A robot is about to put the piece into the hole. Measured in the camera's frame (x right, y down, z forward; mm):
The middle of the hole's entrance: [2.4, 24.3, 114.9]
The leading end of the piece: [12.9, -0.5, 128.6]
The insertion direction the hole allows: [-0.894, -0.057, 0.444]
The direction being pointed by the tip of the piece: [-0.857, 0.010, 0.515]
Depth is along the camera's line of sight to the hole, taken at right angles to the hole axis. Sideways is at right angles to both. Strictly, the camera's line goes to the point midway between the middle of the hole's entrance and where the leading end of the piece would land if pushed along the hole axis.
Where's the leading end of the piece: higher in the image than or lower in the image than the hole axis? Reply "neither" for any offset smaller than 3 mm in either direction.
Higher
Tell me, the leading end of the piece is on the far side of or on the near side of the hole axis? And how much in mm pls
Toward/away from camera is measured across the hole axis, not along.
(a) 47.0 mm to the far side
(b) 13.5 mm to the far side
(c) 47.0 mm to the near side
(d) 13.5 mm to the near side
b
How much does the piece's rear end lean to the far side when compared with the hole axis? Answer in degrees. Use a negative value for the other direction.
-5.1
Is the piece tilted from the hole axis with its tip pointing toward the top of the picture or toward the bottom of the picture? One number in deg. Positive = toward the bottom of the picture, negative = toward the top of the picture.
3.2
